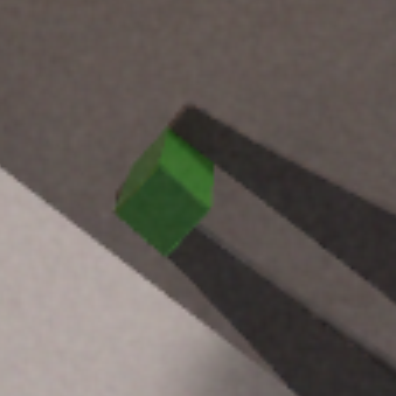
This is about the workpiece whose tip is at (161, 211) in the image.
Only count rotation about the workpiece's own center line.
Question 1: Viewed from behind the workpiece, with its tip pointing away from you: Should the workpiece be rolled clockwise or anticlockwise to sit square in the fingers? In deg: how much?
4.2 degrees clockwise
